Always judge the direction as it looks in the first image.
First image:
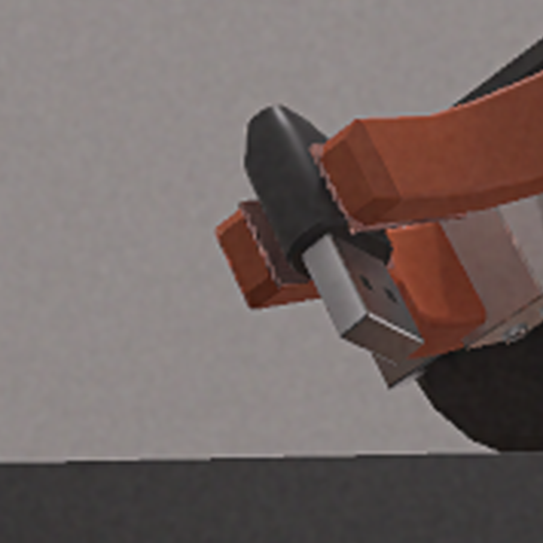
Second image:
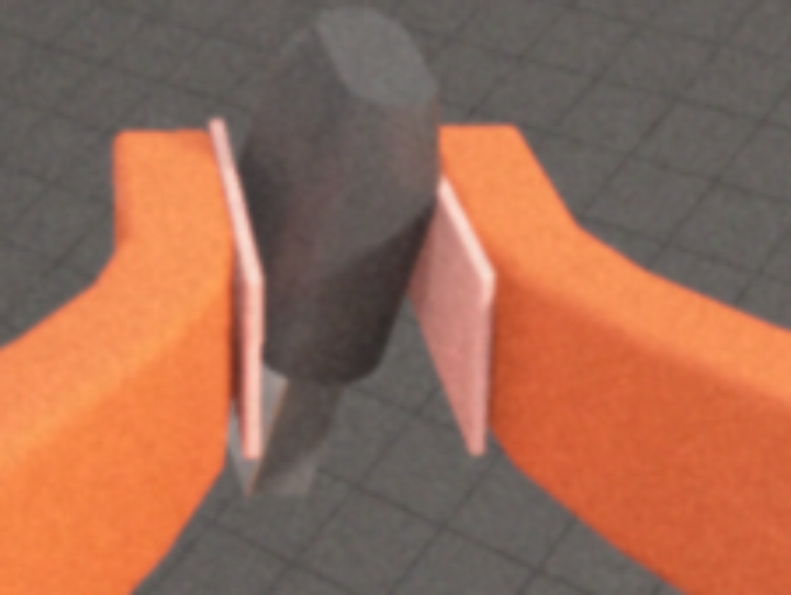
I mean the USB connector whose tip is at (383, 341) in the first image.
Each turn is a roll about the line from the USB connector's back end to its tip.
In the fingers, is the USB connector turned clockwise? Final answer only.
Yes
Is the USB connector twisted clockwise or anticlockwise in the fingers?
Clockwise
